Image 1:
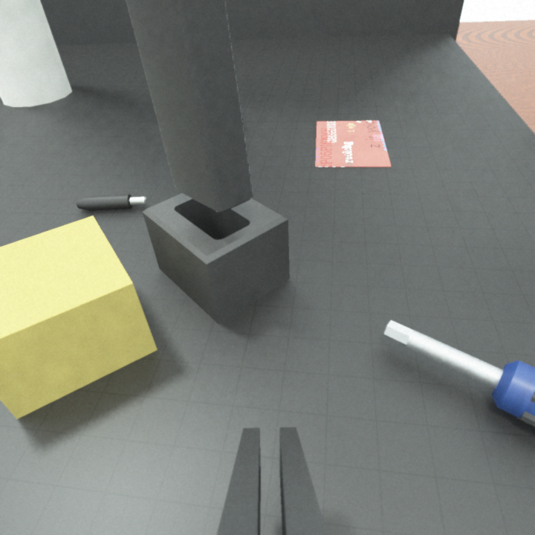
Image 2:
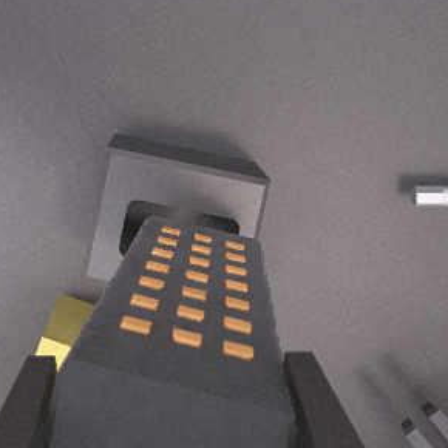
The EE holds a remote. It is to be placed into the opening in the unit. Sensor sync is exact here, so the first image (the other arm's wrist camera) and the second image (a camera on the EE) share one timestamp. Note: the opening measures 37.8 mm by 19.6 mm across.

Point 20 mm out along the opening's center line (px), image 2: (180, 256)
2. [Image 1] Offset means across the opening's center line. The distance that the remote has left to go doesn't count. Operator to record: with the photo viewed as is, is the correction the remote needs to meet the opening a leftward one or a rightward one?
Leftward
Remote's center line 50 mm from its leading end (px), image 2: (188, 311)
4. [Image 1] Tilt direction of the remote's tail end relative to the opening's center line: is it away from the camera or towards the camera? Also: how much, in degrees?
Away, 6°
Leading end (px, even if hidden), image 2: (198, 255)
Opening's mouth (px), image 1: (210, 215)
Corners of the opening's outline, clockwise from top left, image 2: (128, 197), (241, 220), (229, 278), (116, 255)
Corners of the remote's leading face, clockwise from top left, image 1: (178, 191), (207, 179), (251, 199), (220, 213)
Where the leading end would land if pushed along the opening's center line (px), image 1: (217, 220)
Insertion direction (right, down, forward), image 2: [0.00, -0.06, 1.00]
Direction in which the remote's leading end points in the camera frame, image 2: [0.09, -0.02, 1.00]
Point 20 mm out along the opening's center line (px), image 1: (204, 176)
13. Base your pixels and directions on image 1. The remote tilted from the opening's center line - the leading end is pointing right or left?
Right
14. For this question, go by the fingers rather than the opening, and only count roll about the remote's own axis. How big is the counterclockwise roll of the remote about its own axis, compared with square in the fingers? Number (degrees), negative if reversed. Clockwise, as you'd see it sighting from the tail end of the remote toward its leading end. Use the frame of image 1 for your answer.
-13
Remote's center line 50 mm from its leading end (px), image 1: (187, 68)
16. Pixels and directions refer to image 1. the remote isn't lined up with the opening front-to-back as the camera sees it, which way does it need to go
back, away from the camera
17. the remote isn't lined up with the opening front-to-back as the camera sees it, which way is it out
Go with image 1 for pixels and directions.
forward, toward the camera
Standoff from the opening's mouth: 13.3 mm
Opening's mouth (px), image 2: (179, 238)
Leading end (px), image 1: (213, 194)
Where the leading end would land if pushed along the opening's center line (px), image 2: (196, 242)
